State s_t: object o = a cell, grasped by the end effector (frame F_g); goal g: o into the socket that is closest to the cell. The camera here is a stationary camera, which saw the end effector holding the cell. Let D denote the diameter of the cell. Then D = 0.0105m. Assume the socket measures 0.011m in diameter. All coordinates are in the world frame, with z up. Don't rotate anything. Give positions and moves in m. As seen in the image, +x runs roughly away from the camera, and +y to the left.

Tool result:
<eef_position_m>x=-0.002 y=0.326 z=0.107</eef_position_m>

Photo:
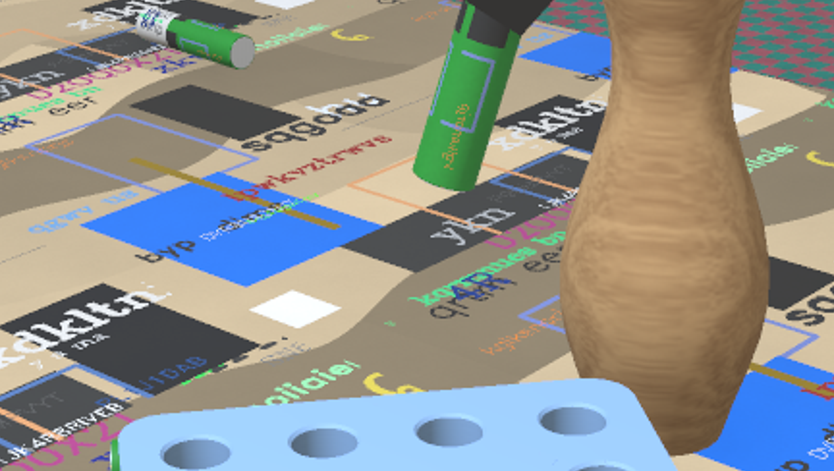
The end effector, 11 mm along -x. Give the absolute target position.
x=-0.013 y=0.326 z=0.107
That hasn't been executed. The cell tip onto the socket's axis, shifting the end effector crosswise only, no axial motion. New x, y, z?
x=-0.007 y=0.326 z=0.107
